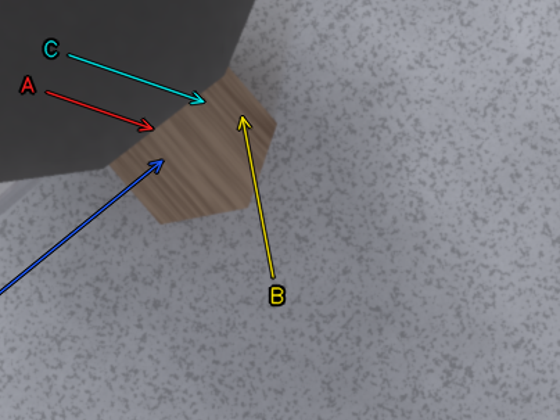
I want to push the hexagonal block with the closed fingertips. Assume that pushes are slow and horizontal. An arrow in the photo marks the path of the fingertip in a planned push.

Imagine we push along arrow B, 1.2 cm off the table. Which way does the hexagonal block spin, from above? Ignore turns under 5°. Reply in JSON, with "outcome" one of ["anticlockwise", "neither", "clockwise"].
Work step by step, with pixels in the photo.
The push goes from [273, 277] to [242, 117].
In the photo, it goes mostly up.
The center of mass is at [189, 140].
The push's line passes right of the center of mass.
Pushing up, right of the center of mass, turns it counterclockwise.
Answer: {"outcome": "anticlockwise"}
